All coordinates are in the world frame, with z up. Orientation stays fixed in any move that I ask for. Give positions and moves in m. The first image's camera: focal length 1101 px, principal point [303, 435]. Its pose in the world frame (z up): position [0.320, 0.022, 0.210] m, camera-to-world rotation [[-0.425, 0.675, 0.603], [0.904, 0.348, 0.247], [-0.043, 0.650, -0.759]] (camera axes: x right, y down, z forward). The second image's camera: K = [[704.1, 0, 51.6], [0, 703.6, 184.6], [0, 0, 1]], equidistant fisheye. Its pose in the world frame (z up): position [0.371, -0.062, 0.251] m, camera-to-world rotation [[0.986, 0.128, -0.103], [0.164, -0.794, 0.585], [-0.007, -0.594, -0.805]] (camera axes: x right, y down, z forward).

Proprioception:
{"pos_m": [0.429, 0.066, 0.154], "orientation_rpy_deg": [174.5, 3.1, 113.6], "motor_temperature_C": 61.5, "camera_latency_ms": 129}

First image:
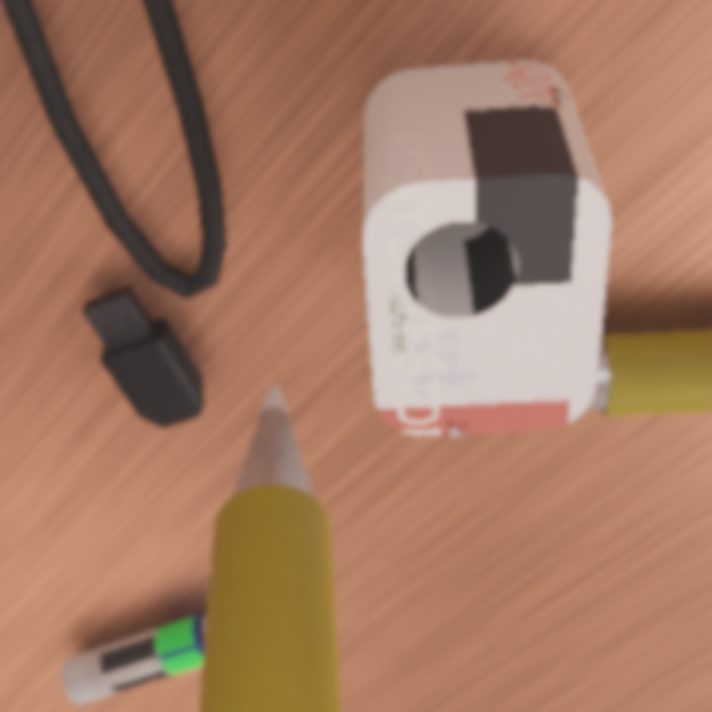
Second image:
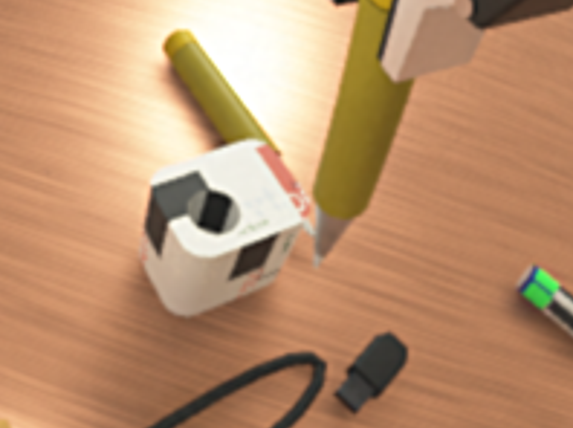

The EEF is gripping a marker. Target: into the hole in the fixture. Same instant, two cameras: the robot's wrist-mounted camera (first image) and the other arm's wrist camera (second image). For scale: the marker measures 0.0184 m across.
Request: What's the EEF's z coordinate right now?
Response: 0.154
